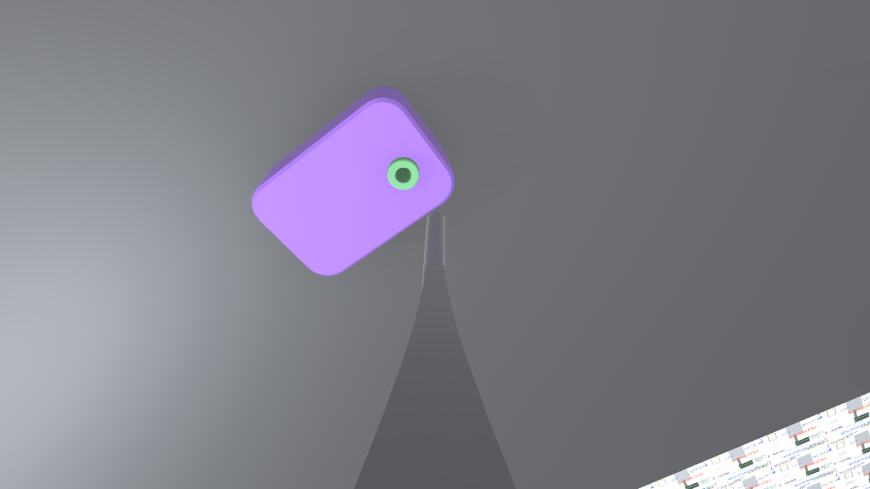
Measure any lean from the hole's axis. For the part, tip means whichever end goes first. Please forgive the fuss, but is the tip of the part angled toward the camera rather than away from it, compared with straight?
Yes
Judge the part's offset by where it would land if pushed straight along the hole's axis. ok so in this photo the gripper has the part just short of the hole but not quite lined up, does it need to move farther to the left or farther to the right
farther to the left
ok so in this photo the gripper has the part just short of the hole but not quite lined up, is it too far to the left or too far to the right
too far to the right
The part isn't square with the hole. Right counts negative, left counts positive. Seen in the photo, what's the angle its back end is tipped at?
5°
